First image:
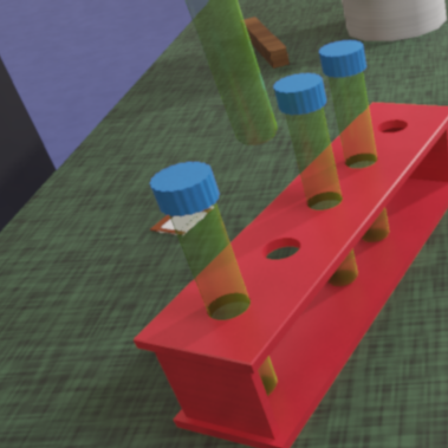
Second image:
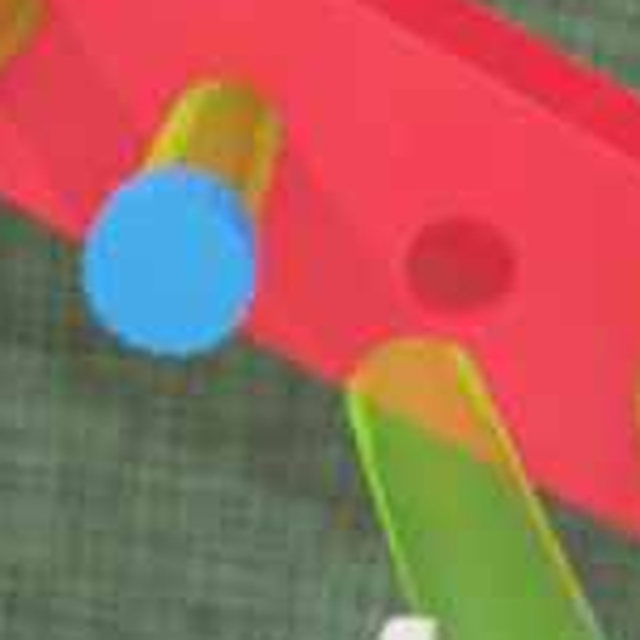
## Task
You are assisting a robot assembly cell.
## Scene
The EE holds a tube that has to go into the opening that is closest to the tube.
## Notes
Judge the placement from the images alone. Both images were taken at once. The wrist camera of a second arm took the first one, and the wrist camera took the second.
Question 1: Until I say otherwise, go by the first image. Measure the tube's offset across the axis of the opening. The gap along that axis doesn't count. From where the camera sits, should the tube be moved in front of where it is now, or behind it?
in front

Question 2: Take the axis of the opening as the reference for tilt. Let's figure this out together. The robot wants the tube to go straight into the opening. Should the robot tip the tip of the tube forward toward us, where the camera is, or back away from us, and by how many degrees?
Forward toward us, 9.9 degrees.

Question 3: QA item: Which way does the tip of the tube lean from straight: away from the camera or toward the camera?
The tip leans 9.9° away from the camera.

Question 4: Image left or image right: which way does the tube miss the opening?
Image right

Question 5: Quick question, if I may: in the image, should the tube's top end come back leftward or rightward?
It should come back 3.0° rightward.
